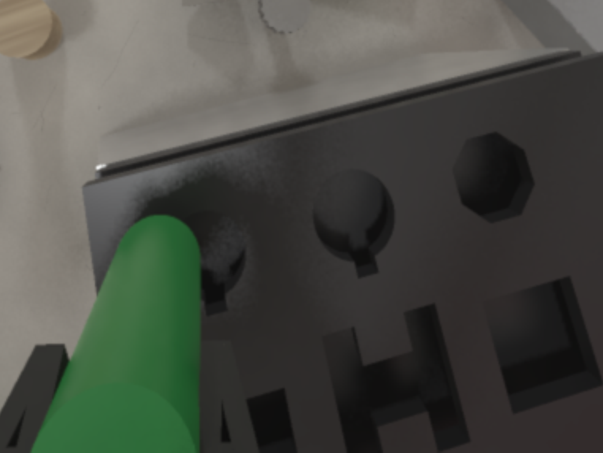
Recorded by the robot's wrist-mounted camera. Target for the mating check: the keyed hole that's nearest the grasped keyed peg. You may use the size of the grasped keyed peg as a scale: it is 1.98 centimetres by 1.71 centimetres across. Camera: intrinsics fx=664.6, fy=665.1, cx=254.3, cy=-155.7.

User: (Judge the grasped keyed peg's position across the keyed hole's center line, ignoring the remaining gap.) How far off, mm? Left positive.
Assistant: 9.8 mm
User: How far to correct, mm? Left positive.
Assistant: -9.8 mm
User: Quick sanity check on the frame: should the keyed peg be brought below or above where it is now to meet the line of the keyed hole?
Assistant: Below
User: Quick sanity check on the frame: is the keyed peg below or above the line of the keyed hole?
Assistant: Above
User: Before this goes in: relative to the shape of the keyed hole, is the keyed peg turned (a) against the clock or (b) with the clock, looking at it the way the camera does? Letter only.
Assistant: b
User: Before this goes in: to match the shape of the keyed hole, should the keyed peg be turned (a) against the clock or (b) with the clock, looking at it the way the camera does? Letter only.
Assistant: a
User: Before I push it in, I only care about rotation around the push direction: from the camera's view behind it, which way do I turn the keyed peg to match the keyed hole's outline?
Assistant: Counterclockwise
